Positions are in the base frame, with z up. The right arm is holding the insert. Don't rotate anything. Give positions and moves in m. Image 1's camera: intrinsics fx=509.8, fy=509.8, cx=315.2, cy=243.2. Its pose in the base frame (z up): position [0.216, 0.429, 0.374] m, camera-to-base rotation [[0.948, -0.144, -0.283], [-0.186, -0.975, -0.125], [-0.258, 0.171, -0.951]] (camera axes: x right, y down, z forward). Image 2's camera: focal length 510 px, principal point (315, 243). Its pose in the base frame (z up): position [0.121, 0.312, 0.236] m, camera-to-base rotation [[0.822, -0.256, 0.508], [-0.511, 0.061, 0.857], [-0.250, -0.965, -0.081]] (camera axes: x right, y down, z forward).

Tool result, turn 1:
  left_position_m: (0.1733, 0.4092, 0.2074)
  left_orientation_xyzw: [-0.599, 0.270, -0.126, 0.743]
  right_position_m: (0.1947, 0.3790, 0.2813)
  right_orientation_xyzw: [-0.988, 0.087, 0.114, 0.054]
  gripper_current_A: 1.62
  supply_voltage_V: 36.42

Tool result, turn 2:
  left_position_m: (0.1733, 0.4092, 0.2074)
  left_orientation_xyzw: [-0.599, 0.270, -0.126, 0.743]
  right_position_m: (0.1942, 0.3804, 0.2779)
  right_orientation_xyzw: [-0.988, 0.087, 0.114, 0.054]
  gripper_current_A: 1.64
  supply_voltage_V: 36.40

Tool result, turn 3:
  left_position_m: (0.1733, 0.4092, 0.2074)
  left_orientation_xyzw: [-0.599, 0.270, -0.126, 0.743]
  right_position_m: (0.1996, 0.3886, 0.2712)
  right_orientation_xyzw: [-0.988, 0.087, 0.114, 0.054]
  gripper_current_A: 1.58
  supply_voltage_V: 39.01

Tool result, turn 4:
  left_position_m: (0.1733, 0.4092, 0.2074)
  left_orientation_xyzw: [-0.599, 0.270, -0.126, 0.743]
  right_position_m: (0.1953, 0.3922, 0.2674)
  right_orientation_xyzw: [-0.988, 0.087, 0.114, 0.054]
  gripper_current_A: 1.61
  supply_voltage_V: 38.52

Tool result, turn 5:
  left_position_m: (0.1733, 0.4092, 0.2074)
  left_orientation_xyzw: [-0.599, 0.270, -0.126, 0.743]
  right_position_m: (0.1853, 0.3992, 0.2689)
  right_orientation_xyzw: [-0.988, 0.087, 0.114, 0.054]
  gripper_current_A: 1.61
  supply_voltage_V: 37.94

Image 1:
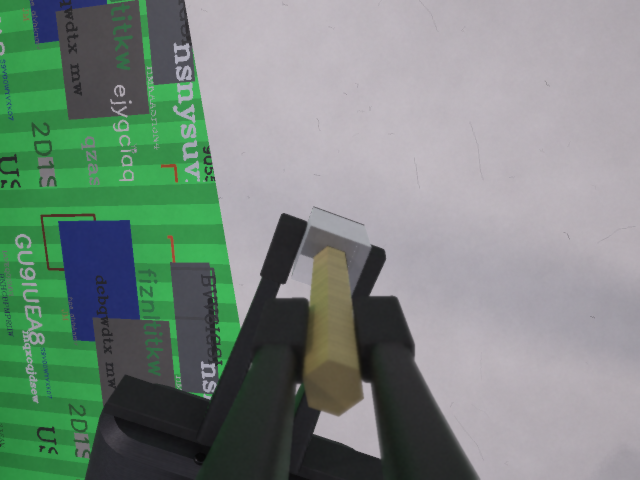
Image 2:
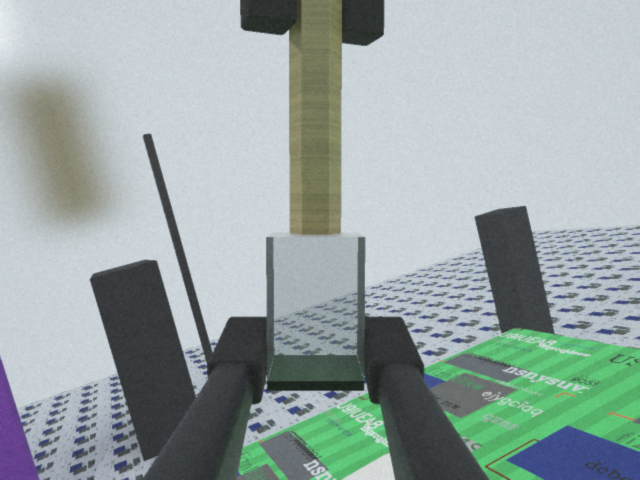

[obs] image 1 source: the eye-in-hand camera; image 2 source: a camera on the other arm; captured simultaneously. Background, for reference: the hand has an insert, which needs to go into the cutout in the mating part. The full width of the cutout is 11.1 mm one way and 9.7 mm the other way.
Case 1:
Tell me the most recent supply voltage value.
37.94 V

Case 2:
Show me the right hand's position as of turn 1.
(0.1947, 0.3790, 0.2813)
